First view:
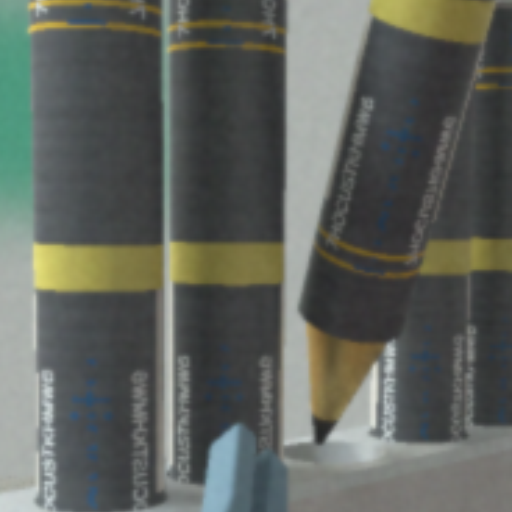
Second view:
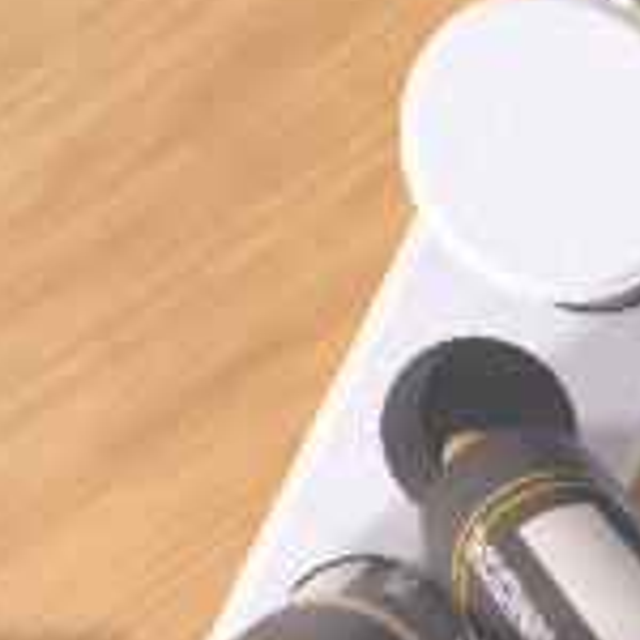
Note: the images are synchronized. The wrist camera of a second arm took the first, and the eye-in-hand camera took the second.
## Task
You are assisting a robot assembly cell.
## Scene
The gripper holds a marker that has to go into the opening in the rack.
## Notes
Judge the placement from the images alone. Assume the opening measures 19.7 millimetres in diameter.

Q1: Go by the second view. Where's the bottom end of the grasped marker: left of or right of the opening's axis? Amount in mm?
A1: left, 2 mm
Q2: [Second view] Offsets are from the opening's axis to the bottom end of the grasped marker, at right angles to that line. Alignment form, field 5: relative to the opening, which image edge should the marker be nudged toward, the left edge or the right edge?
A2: Right edge
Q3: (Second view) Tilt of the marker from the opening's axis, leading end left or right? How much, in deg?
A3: left, 16°
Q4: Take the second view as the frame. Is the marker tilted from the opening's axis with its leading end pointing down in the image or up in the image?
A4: up
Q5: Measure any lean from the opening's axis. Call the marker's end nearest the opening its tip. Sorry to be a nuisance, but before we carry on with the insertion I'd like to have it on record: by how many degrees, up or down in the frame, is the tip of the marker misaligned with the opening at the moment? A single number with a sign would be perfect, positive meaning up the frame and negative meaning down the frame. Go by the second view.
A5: +15°
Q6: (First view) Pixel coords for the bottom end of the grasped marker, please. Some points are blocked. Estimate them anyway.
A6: (318, 442)
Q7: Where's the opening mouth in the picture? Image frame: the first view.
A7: (331, 451)
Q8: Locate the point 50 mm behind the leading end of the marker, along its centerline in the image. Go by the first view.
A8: (385, 182)
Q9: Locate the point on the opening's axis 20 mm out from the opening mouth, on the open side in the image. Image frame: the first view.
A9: (332, 341)
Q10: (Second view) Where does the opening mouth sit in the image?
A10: (480, 434)
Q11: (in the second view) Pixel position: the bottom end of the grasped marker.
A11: (456, 438)
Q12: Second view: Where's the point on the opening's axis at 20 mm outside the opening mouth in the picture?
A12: (466, 444)
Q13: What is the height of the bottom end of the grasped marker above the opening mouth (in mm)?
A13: 2 mm
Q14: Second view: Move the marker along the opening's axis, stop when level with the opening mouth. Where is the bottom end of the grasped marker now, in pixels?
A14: (457, 437)
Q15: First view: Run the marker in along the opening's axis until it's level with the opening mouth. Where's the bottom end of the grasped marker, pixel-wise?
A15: (318, 451)
